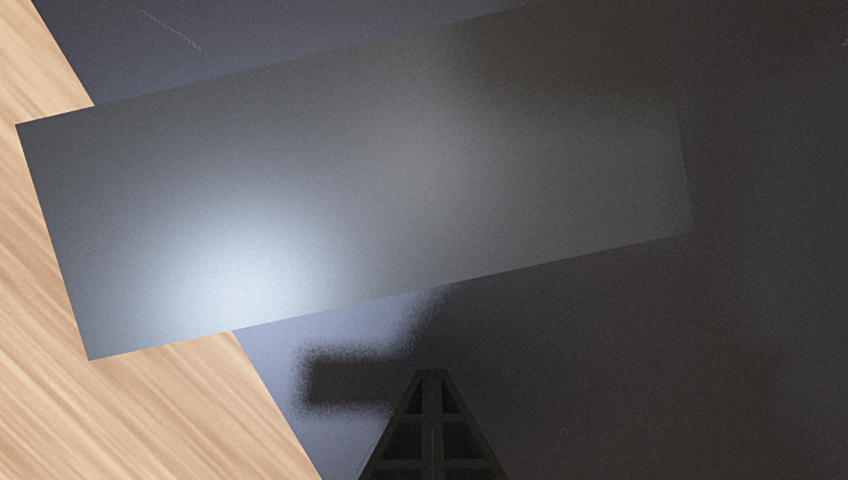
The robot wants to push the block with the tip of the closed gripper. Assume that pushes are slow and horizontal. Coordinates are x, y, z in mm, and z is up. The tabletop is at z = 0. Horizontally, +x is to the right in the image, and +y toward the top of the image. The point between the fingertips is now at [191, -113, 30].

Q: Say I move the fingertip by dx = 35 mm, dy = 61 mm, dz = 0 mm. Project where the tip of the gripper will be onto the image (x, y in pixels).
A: [613, 92]

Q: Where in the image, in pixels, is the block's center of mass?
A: [370, 175]

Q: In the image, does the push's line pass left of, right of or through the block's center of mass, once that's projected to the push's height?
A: Right of it

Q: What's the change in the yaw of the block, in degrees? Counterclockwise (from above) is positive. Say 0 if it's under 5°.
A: 25
